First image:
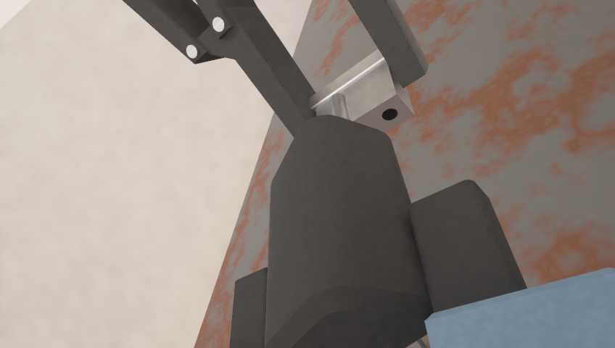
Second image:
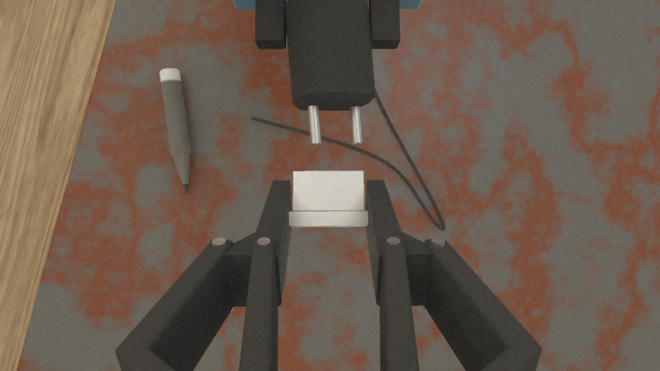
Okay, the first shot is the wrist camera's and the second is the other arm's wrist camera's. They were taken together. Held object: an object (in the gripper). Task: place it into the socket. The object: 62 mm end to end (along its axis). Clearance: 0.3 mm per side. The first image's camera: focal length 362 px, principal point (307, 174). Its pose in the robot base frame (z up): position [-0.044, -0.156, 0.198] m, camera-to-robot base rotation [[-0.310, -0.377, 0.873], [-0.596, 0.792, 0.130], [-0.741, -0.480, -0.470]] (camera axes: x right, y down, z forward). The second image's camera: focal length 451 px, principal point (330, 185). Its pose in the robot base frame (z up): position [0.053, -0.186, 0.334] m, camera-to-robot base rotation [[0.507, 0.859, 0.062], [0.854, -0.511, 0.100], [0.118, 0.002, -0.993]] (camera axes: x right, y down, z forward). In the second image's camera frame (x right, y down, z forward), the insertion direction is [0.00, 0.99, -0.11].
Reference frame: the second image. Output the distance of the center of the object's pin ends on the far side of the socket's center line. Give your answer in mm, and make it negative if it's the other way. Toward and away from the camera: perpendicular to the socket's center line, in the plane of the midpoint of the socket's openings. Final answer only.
-18
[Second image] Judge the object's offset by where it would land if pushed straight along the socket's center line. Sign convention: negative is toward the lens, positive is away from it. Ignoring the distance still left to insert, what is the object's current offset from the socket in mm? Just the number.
-18
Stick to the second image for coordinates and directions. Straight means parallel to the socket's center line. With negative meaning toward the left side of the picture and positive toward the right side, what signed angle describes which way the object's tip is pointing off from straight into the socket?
+4.3°
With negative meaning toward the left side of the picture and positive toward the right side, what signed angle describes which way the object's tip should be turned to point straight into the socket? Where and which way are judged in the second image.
-4.3°
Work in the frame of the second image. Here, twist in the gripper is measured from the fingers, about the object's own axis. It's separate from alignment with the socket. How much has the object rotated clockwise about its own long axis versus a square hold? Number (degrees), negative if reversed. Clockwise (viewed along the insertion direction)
-25.5
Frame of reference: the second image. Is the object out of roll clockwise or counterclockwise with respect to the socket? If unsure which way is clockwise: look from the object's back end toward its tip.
Counterclockwise
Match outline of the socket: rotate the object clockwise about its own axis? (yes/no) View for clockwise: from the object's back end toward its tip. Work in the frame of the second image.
Yes
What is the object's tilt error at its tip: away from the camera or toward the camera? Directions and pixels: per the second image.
The tip is off by 4.4° away from the camera.
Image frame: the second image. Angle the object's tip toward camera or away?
toward
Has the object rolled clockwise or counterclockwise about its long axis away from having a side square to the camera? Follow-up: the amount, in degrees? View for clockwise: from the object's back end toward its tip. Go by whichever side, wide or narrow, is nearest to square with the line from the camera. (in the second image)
27.2° counterclockwise
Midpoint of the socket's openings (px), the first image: (365, 129)
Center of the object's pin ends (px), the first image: (323, 124)
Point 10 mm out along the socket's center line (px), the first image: (369, 151)
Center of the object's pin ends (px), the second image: (337, 144)
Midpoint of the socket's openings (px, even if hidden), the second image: (328, 172)
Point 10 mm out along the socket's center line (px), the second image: (328, 150)
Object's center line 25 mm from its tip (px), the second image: (332, 84)
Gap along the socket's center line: 9 mm
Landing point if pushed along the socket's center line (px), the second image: (337, 166)
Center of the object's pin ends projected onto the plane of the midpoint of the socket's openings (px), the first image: (321, 103)
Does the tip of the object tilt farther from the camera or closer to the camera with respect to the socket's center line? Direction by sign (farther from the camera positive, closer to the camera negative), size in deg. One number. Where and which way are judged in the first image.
6.0
